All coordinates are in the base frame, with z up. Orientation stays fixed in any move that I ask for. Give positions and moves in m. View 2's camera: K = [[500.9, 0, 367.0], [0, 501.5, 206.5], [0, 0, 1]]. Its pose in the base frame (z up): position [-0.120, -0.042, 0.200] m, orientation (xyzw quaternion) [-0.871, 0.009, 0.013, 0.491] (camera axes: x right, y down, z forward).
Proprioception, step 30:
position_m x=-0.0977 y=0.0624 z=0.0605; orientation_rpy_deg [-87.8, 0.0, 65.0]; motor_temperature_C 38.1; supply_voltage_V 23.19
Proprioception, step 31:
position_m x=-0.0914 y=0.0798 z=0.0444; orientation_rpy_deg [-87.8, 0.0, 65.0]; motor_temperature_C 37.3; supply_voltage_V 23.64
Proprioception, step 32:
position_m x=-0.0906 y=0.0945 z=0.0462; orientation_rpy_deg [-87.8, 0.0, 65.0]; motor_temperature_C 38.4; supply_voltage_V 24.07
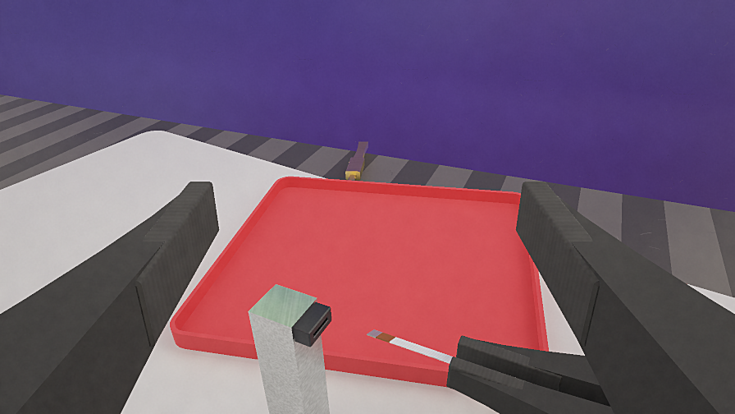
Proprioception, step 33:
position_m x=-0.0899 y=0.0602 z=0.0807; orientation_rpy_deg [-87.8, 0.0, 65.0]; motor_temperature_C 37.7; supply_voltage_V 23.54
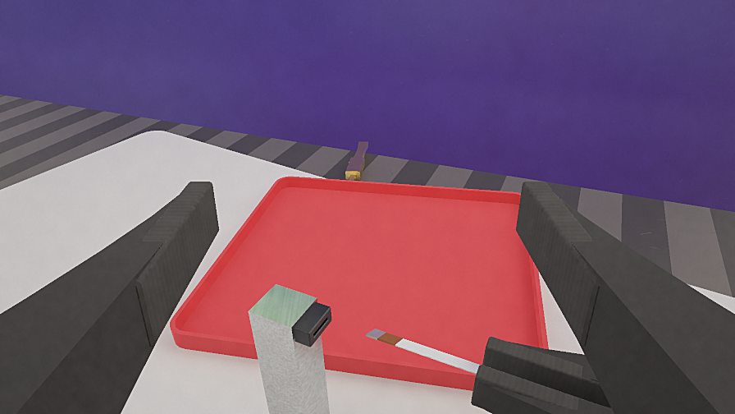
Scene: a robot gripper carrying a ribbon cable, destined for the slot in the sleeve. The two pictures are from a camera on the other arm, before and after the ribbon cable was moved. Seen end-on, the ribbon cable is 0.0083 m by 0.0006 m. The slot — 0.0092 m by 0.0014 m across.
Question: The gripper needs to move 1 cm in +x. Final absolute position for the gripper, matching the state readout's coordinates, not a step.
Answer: x=-0.0799 y=0.0602 z=0.0807
